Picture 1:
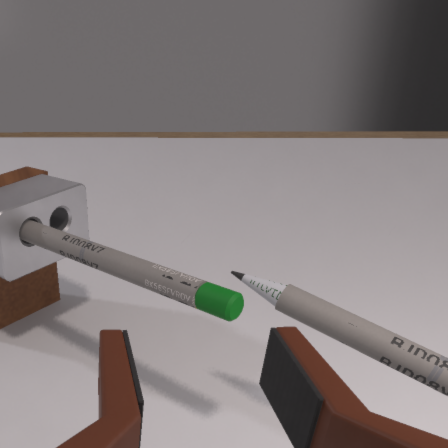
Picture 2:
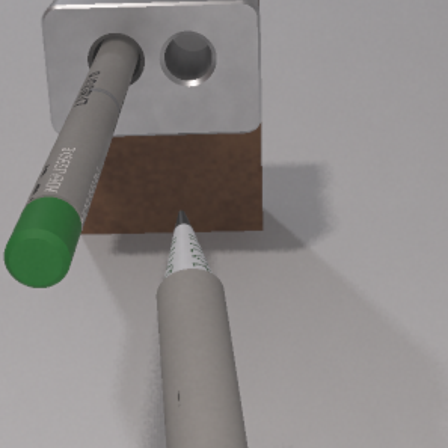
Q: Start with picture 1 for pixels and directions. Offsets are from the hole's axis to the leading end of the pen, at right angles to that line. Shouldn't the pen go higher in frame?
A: No

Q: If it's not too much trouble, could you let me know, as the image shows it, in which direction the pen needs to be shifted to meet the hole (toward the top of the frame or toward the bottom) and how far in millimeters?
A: Toward the bottom of the frame, 1.5 mm

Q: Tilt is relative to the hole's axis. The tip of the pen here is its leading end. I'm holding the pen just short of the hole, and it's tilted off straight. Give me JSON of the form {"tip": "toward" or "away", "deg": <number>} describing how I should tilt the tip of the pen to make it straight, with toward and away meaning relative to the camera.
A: {"tip": "away", "deg": 12}

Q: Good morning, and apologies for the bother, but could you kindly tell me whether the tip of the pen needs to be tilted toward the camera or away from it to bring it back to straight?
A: Away

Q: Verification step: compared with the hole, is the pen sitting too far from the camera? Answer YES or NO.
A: YES

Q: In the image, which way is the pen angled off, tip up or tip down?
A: Tip up
